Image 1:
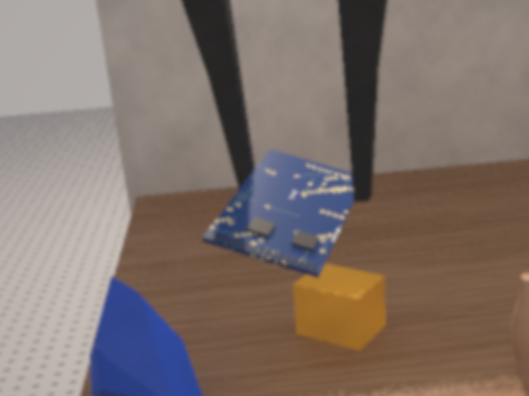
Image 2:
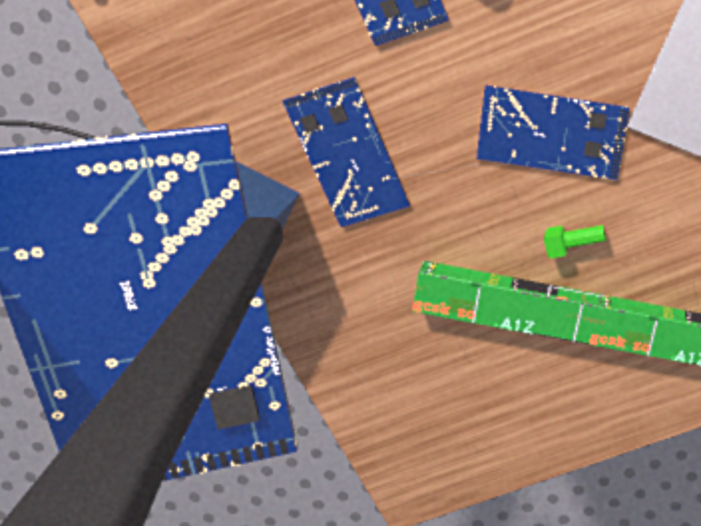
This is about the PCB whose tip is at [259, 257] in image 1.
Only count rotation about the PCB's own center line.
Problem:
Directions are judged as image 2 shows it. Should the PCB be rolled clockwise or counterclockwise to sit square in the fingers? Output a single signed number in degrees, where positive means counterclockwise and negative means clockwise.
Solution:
-16
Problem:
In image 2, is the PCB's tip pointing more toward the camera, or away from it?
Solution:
Away
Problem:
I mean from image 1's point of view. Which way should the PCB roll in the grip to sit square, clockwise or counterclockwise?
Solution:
Counterclockwise
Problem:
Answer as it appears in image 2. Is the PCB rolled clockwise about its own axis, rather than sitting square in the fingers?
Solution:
No
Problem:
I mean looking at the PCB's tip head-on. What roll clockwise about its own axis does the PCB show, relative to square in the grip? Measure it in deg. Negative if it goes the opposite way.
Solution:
16
